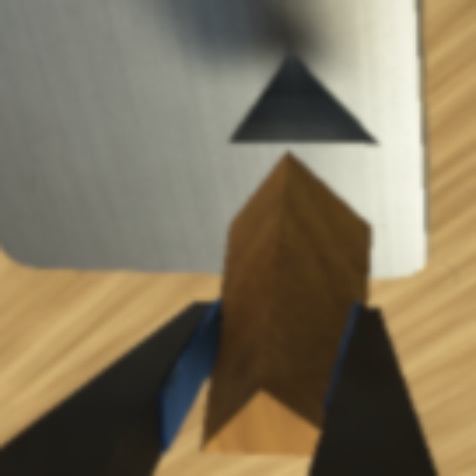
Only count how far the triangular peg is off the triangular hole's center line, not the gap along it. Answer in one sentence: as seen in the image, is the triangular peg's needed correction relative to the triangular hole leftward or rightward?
Its needed correction is leftward.

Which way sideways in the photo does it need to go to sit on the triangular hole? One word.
left
